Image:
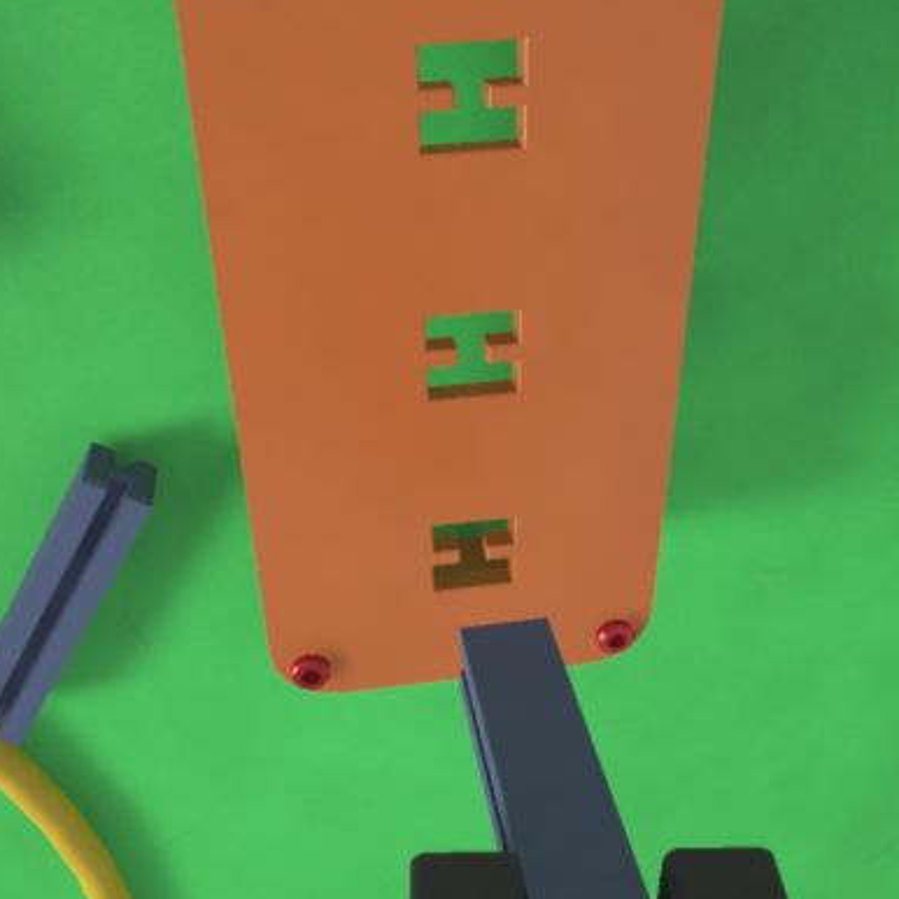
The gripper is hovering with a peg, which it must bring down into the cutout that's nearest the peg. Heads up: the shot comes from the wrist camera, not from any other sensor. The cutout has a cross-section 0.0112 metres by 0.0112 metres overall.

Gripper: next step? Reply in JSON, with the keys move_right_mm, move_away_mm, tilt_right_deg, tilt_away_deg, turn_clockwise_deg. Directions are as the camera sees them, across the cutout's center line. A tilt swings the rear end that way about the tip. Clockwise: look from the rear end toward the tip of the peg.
{"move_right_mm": -0.1, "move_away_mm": 0.3, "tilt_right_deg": 0, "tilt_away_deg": 0, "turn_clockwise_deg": 0}

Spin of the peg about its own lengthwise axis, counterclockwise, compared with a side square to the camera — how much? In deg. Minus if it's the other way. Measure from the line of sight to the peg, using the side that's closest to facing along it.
-13
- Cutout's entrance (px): [474, 555]
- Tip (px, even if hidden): [502, 651]
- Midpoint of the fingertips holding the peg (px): [588, 880]
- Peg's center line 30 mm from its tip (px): [565, 865]
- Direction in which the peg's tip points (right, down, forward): [-0.14, -0.52, 0.84]
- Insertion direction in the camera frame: [-0.13, -0.52, 0.84]
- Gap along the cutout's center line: 19.3 mm
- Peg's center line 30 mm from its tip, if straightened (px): [563, 866]
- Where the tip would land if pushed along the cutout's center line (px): [474, 554]
